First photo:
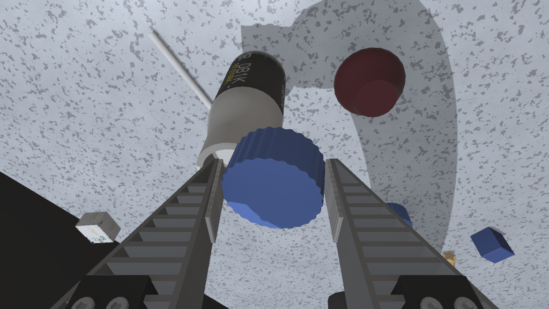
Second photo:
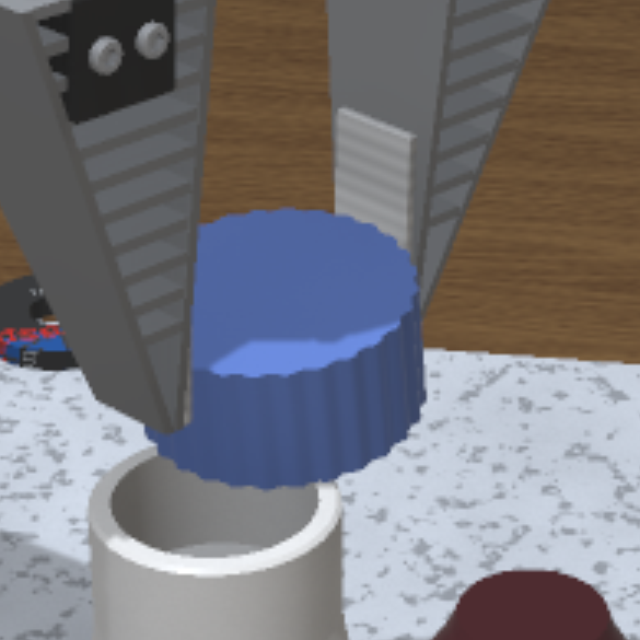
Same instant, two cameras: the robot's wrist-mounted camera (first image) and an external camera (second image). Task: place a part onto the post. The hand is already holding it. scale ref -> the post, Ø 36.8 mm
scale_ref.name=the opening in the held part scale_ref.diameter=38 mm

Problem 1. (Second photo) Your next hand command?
Swing the part's back end 4 degrees to the right and 6 degrees away from the viewer, pivoting on its leading end. Shift the part 10 mm to the left and 23 mm toward the viewer. Then slide it straight on.
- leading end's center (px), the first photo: [278, 164]
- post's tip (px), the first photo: [232, 173]
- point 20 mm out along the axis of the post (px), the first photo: [224, 203]
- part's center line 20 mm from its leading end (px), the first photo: [270, 197]
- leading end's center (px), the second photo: [283, 400]
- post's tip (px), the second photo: [214, 499]
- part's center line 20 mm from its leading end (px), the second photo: [271, 290]
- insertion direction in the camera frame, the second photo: [0.01, 0.84, 0.54]
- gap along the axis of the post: 3 mm
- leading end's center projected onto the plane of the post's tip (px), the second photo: [283, 415]
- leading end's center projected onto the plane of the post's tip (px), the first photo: [279, 161]

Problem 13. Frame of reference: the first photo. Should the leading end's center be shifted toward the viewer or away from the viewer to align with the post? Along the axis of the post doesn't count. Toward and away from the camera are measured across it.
away

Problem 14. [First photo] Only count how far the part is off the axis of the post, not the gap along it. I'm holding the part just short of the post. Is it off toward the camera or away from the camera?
It's off toward the camera.
